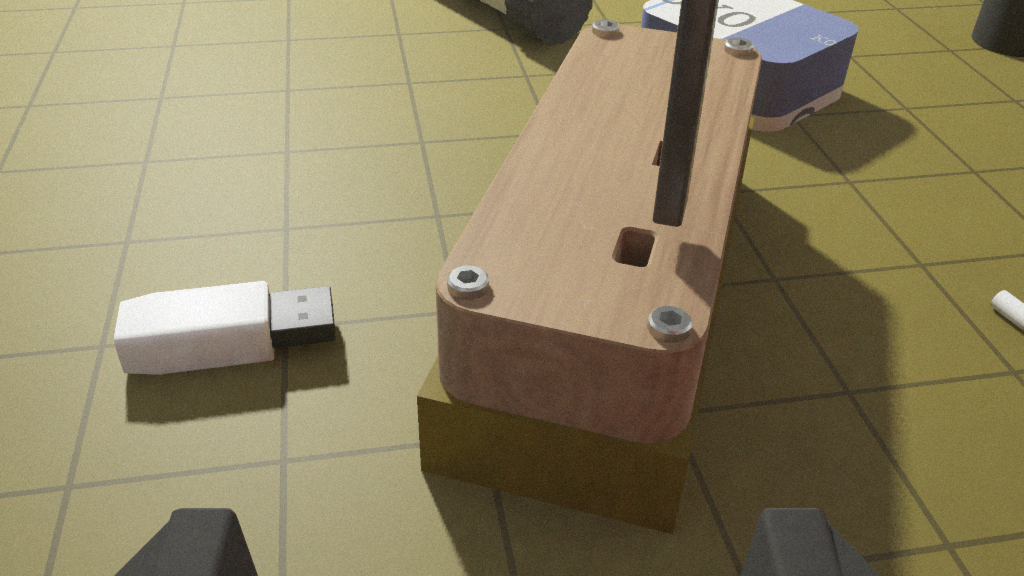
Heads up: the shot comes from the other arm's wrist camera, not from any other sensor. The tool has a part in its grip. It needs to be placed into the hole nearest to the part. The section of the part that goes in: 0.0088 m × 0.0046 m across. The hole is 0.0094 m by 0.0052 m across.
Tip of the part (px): x=670, y=211
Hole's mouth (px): x=635, y=246
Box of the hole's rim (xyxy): [613, 227, 656, 266]
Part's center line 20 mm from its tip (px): x=686, y=95
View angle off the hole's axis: 54°
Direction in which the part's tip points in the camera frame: [-0.02, 0.80, 0.60]
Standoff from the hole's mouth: 4.7 mm
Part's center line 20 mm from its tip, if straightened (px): x=688, y=97
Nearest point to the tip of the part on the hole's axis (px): x=638, y=221
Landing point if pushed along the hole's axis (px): x=666, y=235
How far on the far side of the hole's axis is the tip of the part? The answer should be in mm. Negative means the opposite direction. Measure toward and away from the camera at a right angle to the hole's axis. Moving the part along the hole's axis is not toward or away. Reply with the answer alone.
4.1
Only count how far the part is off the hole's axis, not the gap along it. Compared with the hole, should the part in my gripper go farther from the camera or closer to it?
It should go closer to the camera.
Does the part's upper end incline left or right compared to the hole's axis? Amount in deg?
1° left
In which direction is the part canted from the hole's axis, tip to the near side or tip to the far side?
Near side
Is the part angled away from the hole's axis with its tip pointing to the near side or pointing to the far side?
Near side
